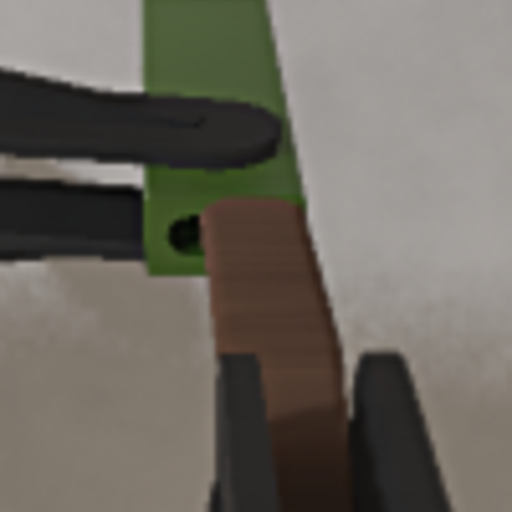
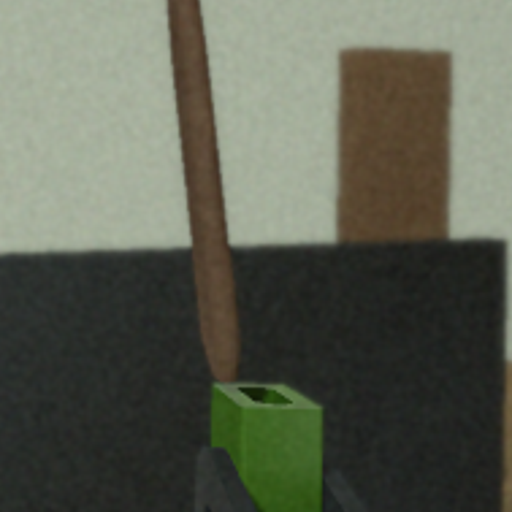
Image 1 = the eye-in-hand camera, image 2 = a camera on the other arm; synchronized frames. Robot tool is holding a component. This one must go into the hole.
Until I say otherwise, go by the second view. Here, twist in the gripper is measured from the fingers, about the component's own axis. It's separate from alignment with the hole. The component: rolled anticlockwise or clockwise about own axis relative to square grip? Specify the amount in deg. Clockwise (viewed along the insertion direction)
0 degrees
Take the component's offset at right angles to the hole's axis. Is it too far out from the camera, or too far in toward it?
Too far out from the camera, 1.4 mm.
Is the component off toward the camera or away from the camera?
away from the camera
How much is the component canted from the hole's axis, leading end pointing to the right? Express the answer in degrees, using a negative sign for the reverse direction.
7
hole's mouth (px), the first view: (225, 235)
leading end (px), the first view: (251, 205)
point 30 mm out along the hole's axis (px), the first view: (241, 394)
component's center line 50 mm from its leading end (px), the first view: (293, 425)
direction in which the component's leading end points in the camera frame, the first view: [-0.06, -0.51, 0.86]
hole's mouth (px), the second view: (264, 395)
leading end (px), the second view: (224, 378)
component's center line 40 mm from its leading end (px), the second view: (185, 31)
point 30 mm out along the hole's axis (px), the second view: (265, 126)
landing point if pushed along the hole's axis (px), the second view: (224, 390)
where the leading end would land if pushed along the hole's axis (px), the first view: (250, 199)
